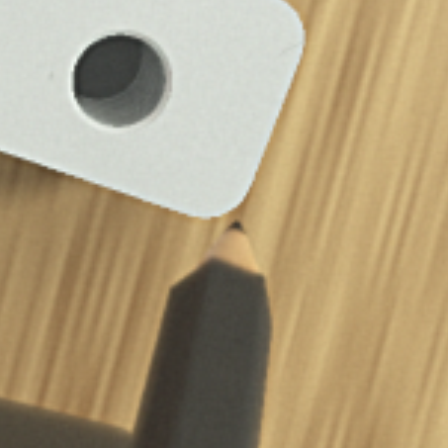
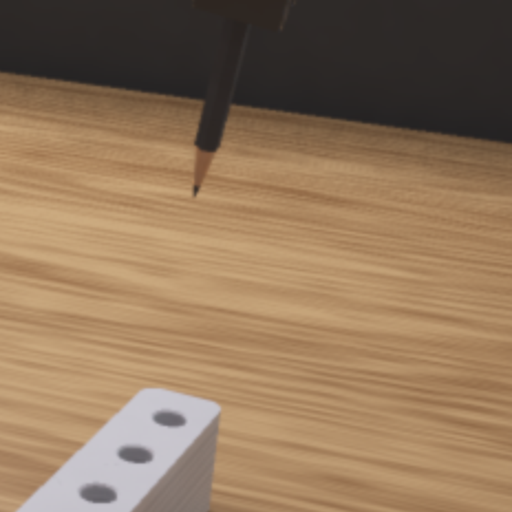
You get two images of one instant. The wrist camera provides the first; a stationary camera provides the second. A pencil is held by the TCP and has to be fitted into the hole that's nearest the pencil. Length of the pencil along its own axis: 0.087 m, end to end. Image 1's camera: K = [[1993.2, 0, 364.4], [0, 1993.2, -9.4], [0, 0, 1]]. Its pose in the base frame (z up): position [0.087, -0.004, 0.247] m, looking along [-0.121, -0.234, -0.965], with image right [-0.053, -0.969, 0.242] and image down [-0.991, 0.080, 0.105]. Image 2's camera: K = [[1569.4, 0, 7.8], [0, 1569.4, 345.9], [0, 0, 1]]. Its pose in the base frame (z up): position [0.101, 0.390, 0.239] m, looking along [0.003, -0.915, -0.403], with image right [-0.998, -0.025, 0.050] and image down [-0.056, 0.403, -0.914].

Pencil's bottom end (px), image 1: (236, 225)
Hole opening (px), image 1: (119, 81)
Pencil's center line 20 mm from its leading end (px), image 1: (217, 327)
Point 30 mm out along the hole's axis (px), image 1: (159, 129)
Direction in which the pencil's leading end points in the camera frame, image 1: [0.00, -0.21, 0.98]
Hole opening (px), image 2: (169, 418)
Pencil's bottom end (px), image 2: (194, 196)
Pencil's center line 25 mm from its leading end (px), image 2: (213, 118)
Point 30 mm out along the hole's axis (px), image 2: (179, 325)
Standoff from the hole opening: 69 mm
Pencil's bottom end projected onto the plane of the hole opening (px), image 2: (171, 418)
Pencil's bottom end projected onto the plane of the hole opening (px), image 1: (121, 86)
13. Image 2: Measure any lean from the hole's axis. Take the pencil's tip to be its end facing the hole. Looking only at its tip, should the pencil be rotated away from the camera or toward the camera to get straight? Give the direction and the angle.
Toward the camera, 13°
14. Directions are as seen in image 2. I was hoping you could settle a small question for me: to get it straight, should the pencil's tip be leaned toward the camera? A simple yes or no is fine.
Yes
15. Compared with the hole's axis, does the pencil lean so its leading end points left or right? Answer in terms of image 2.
Left
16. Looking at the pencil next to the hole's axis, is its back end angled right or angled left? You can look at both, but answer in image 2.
Right
